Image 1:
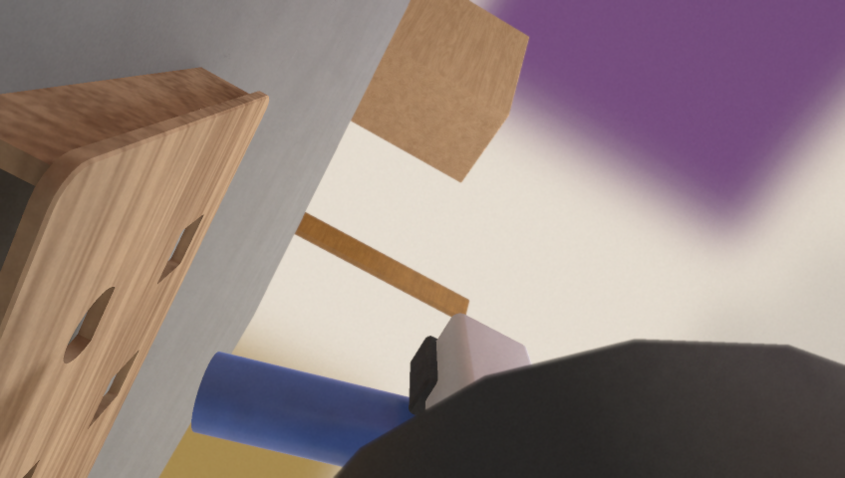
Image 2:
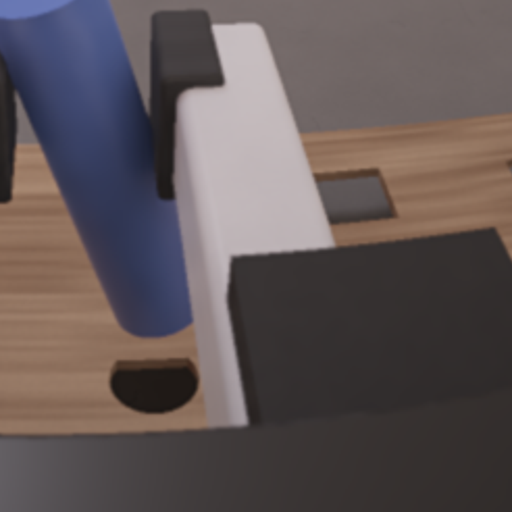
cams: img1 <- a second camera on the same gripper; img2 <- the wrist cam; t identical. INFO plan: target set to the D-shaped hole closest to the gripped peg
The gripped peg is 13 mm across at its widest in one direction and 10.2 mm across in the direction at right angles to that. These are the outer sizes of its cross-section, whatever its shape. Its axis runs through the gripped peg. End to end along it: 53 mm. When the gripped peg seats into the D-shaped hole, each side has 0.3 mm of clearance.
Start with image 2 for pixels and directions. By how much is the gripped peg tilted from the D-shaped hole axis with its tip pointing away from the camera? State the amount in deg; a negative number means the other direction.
3
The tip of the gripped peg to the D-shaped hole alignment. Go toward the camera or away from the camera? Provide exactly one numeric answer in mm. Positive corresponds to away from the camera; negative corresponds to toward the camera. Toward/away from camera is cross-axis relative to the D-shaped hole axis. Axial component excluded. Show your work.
Image 2: tip at [160, 301], D-shaped hole at [154, 379]
Image 1: tip at [207, 391], D-shaped hole at [90, 324]
Let g be the gap along the axis, d the offset away from image 2's camera, and s the offset to the right in image 2
s ≈ 0.3 mm
In image 2 it looks 10.9 mm out along the axis: 0.6 g + 0.8 d = 10.9
In image 1 it looks 20.2 mm out along the axis: 0.98 g + 0.19 d + 0.1 s = 20.2
Solving: g = 21.0 mm, d = -2.1 mm
So: 2.1
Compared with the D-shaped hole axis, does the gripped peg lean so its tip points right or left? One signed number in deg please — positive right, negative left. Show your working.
Tip at [160, 301]
30 mm back along its center line: [99, 144]
If it were straight, that would be at [167, 131]
The difference has a component of 67.6 px left
At about 8.59 px/mm, that's 67.6 / 8.59 = 7.9 mm
Its back end leans asin(7.9 / 30) = 15° that way, so its tip points right
So: 15
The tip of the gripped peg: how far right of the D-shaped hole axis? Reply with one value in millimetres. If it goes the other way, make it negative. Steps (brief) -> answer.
Tip at [160, 301], D-shaped hole at [154, 379]
Gap along the axis ≈ 21.2 mm
Pushed straight in, it lands at [155, 391]
Its miss has a component of 1.8 px right
Scale that way ≈ 6.73 px/mm
Offset = 1.8 / 6.73 = 0.3 mm
So: 0.3
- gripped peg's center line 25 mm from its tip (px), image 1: [359, 427]
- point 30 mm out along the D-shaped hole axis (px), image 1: [260, 407]
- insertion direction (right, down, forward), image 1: [-0.87, -0.47, -0.13]
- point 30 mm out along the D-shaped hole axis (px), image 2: [160, 244]
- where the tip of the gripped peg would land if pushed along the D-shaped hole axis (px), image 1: [83, 331]
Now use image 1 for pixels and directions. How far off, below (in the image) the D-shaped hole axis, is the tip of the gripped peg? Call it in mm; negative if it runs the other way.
1.4
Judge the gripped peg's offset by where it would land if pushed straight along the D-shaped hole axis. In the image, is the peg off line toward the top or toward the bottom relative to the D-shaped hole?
Toward the bottom
